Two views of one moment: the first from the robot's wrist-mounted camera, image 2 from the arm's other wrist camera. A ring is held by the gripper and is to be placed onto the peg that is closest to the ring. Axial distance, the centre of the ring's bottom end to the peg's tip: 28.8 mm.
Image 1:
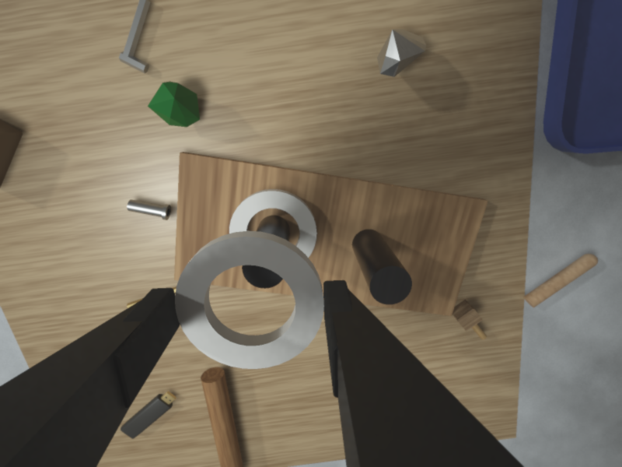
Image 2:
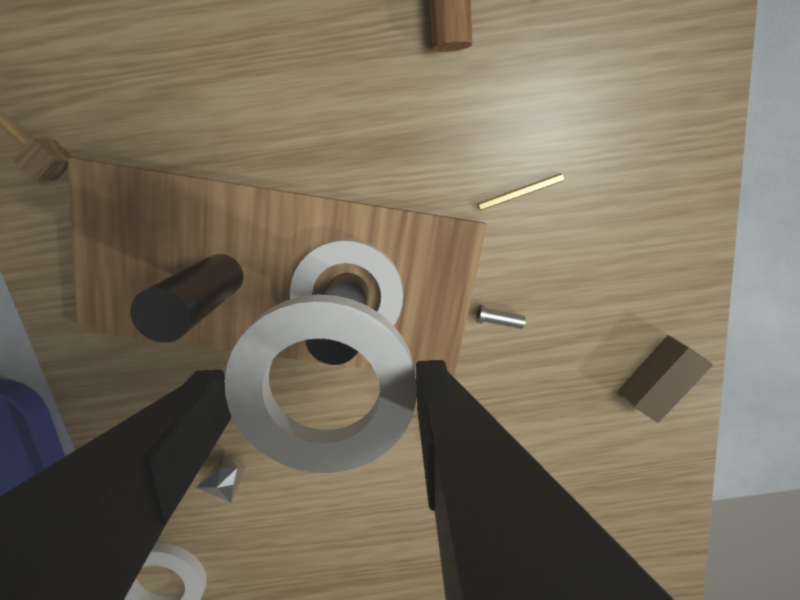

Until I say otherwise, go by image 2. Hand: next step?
It's lined up and straight, so slide it straight on.
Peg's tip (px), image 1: (264, 268)
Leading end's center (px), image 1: (252, 297)
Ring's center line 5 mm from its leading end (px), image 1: (250, 304)
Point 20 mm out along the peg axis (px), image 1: (258, 289)
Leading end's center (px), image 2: (325, 381)
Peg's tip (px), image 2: (333, 339)
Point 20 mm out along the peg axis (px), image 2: (325, 364)
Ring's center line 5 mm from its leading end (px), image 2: (322, 389)
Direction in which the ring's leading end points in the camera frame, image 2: [-0.02, -0.29, 0.96]
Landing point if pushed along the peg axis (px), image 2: (336, 341)
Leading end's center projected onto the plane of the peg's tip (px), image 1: (261, 266)
